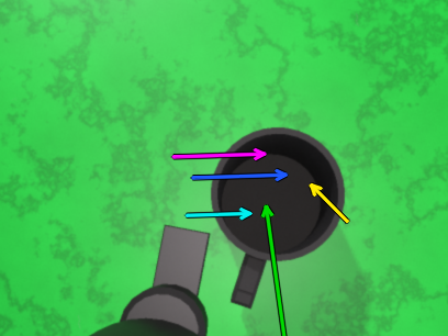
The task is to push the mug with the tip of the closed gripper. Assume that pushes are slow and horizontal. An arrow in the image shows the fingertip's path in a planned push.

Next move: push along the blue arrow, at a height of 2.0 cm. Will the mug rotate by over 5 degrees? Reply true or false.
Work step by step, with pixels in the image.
The push goes from [193, 177] to [285, 174].
In the image, it goes mostly right.
The center of mass is at [270, 209].
The push's line passes above the center of mass.
Pushing right, above the center of mass, turns it clockwise.
Answer: true
